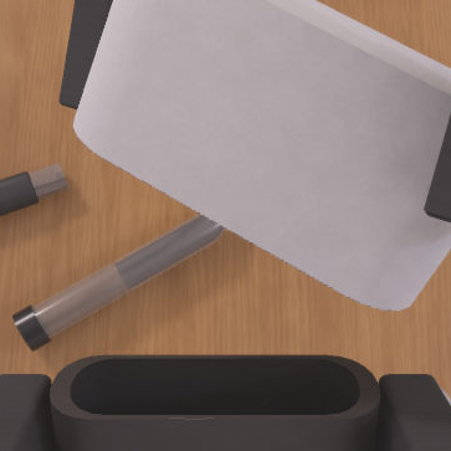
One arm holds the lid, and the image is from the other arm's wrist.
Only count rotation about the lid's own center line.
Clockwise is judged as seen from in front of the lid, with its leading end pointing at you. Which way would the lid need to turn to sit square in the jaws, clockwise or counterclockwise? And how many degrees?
counterclockwise, 27 deg
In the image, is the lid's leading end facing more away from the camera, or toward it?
away
